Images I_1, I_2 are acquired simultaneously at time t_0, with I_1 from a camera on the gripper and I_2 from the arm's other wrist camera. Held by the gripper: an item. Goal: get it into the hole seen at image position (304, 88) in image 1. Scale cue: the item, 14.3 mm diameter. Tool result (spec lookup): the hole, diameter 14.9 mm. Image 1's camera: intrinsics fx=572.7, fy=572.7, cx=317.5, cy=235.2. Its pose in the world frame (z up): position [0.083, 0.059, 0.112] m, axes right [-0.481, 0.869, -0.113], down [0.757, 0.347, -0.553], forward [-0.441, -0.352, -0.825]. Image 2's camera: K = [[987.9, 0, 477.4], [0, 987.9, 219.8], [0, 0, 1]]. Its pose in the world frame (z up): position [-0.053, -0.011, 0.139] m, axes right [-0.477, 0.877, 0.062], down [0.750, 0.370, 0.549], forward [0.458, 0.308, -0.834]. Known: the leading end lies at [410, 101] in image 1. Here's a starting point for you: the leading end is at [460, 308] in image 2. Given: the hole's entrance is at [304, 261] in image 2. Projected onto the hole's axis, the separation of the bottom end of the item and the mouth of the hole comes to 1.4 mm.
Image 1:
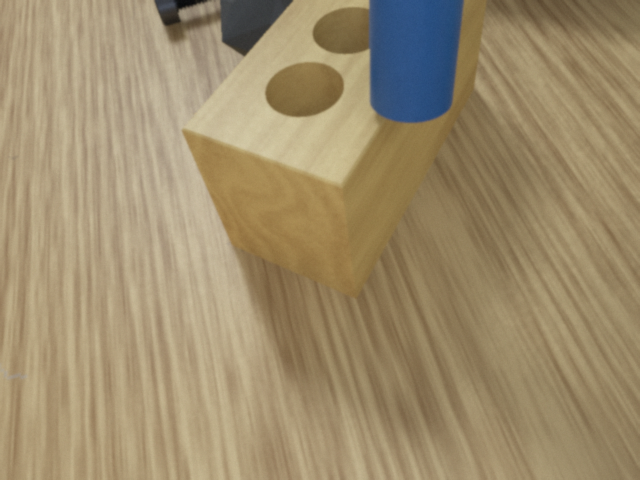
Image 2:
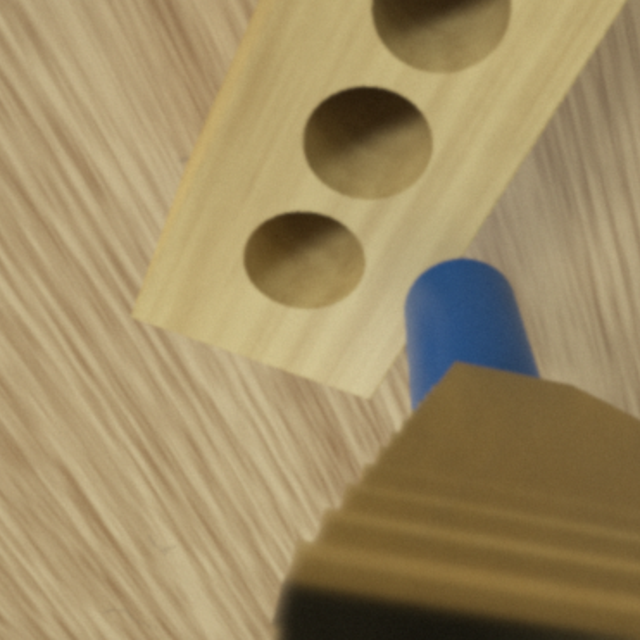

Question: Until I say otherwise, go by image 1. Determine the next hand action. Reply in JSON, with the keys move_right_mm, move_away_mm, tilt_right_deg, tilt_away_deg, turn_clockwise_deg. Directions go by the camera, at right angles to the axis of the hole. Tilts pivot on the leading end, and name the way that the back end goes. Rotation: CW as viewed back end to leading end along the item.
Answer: {"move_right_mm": -18.8, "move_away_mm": 7.5, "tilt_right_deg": -3, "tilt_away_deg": -11, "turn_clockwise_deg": 0}
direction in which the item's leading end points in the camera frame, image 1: [0.07, 0.70, 0.71]
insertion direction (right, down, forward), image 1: [0.11, 0.55, 0.83]
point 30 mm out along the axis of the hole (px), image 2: [278, 441]
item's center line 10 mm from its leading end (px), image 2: [467, 347]
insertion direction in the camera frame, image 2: [-0.06, -0.55, 0.83]
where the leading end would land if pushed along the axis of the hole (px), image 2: [459, 301]
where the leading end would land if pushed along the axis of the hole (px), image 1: [410, 107]
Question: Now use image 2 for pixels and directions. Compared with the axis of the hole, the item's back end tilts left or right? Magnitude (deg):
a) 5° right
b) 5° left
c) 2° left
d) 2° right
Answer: d
